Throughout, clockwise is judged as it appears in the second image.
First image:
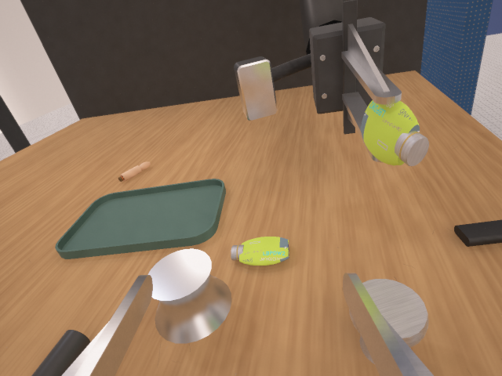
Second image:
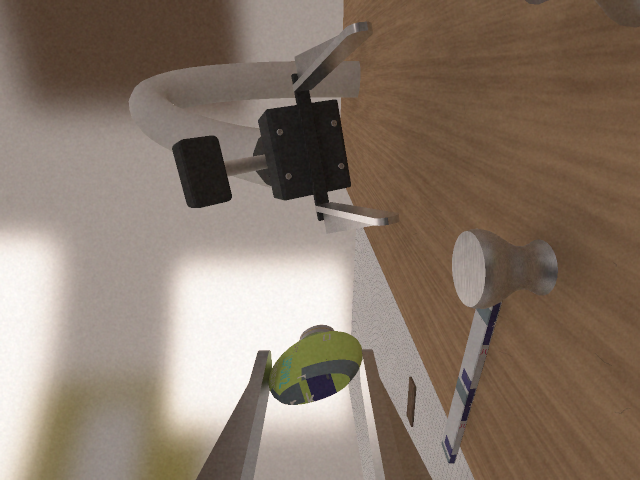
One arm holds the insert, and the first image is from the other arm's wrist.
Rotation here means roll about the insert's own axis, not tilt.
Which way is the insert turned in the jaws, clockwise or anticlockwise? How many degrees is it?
anticlockwise, 17.3°

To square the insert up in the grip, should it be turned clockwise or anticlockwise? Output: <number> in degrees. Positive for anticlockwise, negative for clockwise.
-17.3
